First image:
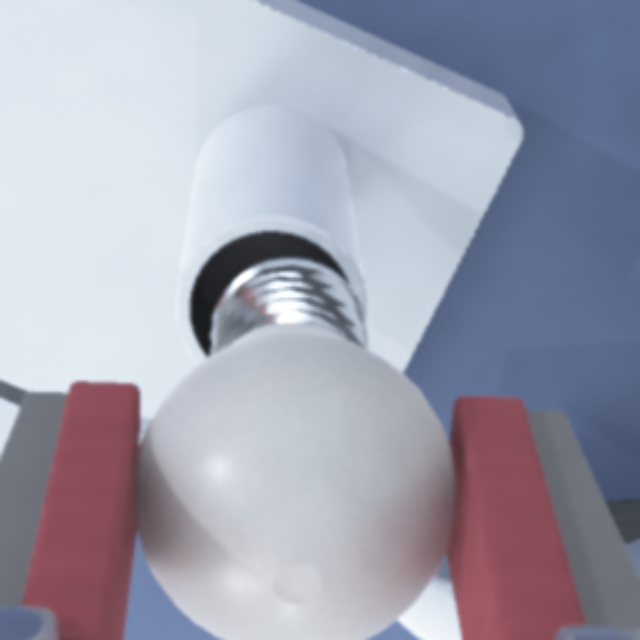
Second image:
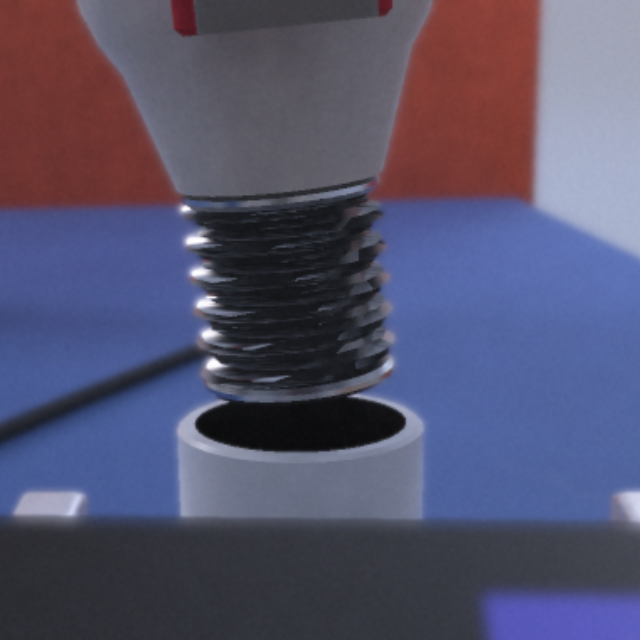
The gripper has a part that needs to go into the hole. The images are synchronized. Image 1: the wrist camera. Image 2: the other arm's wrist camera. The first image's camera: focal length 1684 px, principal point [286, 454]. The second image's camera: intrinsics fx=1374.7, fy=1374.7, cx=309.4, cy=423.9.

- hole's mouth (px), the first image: [271, 310]
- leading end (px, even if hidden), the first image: [289, 325]
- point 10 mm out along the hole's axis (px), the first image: [271, 342]
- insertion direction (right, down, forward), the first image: [-0.01, -0.42, 0.91]
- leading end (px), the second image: [300, 379]
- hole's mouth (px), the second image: [300, 420]
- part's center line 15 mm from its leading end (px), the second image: [282, 203]
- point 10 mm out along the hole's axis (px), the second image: [299, 308]
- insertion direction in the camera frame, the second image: [0.01, 0.96, 0.28]
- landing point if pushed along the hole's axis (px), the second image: [300, 427]
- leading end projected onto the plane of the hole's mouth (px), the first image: [289, 312]

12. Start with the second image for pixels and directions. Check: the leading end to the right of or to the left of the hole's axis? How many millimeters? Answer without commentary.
0.0 mm

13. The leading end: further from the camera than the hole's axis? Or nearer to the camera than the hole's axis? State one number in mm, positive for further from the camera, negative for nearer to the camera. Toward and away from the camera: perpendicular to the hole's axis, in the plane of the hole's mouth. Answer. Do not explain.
-2.0

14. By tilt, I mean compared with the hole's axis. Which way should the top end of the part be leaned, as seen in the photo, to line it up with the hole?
Right

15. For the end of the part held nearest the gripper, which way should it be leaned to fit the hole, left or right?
right

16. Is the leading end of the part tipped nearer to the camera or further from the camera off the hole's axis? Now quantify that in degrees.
1° further

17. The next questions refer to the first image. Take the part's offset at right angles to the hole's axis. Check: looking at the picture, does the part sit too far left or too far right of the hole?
Too far right

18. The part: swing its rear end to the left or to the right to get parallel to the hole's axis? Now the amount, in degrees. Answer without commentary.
0°
